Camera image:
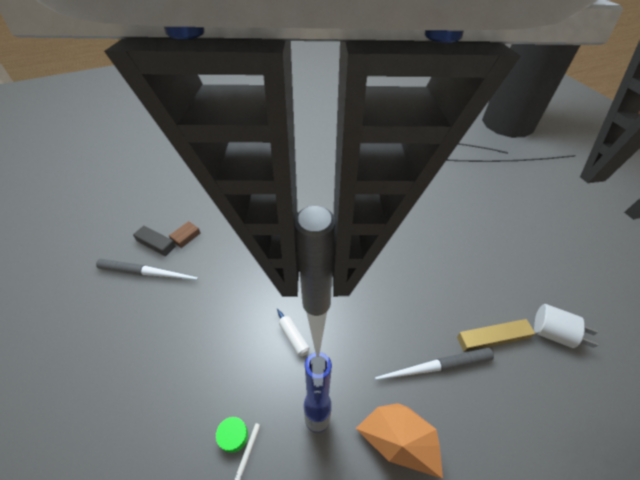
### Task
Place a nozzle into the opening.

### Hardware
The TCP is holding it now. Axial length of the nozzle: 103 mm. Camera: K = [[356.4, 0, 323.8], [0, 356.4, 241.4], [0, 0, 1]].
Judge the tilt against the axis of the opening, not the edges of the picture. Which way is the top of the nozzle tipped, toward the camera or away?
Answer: toward
